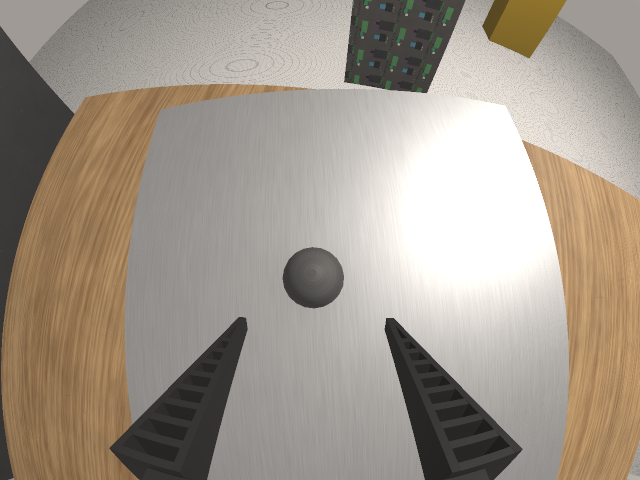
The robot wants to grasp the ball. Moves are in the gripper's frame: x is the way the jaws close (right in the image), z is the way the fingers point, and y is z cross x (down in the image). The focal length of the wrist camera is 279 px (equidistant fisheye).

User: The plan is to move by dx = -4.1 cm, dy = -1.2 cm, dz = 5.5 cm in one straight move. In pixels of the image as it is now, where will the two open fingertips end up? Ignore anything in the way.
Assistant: (208, 263) and (311, 264)

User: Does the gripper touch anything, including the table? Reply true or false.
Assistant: true
